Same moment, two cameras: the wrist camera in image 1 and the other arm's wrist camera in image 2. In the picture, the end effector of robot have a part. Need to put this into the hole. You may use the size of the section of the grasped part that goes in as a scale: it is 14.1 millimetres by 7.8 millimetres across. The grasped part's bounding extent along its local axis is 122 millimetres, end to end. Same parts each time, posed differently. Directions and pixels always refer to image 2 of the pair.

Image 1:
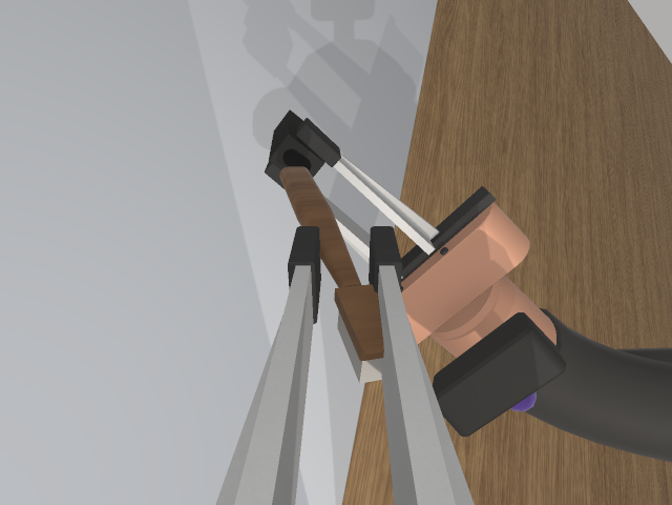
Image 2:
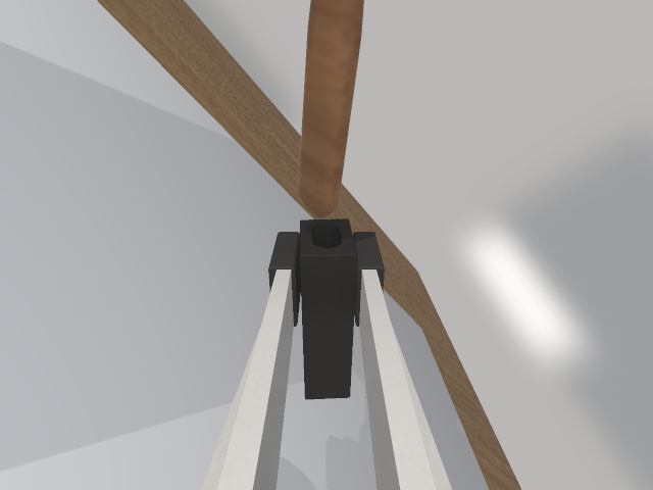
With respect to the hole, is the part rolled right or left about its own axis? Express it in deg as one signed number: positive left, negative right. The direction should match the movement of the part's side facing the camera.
-36.7

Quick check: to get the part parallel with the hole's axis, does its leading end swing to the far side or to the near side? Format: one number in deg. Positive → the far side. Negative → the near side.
-9.0

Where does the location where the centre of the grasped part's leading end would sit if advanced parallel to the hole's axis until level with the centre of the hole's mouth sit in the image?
(317, 235)

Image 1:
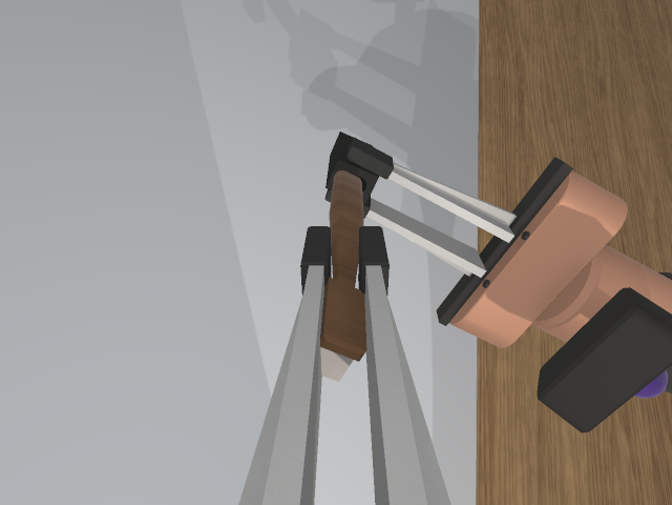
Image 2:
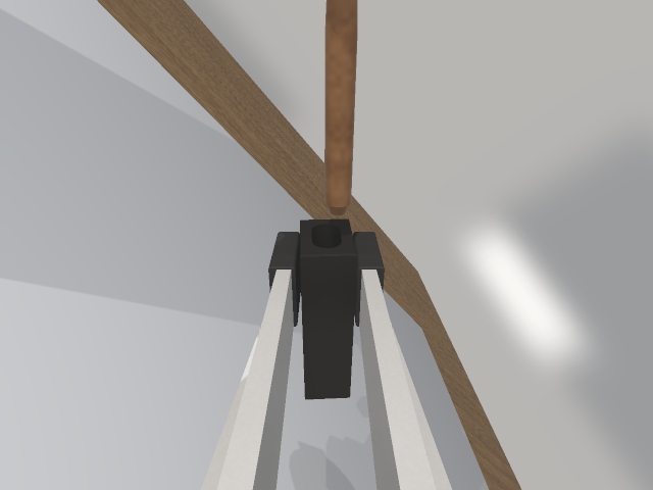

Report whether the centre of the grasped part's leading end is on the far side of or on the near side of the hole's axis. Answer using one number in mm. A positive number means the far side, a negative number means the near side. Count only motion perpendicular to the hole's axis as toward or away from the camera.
4

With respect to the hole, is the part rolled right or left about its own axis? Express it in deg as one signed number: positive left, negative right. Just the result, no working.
2.3

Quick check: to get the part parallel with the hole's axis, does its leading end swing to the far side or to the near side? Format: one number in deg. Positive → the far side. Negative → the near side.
0.8

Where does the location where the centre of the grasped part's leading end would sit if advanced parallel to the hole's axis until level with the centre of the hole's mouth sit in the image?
(336, 229)

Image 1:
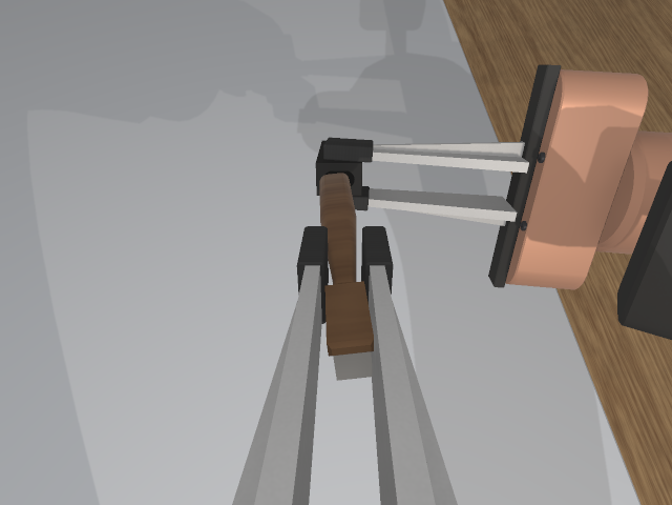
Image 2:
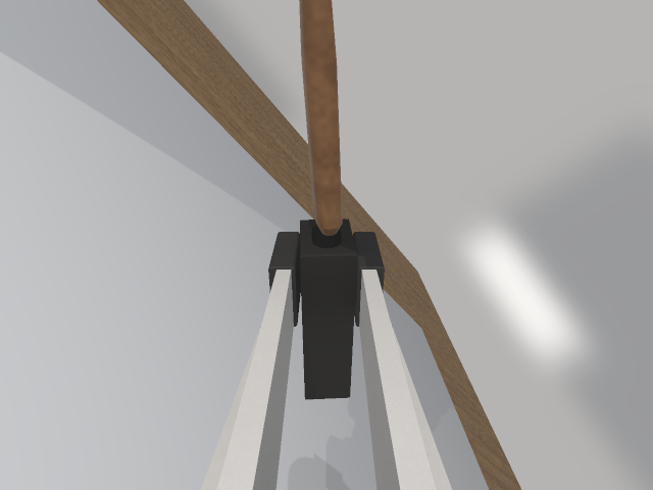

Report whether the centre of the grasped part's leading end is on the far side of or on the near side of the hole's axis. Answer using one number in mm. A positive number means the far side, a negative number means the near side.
2

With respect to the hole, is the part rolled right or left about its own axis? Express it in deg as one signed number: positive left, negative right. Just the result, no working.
-5.9

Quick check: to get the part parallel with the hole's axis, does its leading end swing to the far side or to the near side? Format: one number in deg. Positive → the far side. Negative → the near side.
-3.4

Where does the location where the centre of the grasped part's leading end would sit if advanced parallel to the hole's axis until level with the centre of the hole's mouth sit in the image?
(328, 231)
